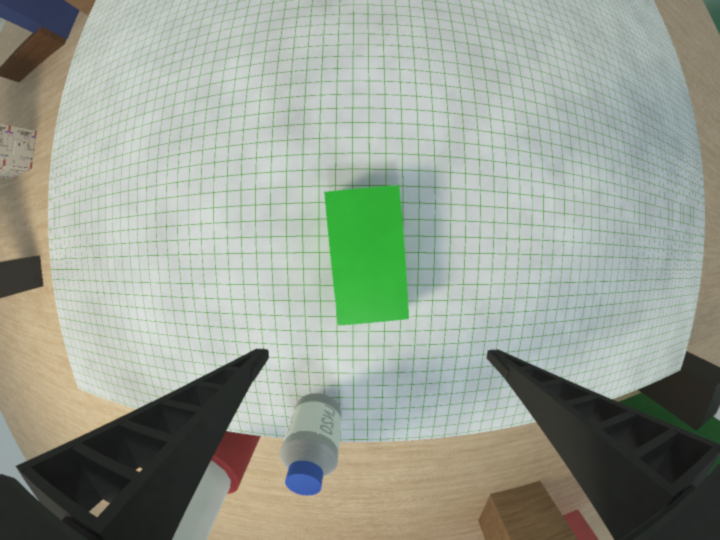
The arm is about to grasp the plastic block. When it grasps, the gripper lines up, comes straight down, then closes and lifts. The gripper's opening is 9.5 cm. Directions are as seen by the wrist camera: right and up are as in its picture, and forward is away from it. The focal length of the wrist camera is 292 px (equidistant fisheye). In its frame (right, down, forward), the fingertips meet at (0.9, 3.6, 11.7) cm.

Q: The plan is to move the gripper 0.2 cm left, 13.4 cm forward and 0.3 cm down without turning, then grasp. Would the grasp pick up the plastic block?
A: No

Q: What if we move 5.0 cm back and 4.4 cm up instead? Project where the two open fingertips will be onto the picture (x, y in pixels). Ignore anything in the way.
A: (207, 236) and (562, 245)

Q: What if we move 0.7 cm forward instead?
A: (273, 348) and (480, 349)
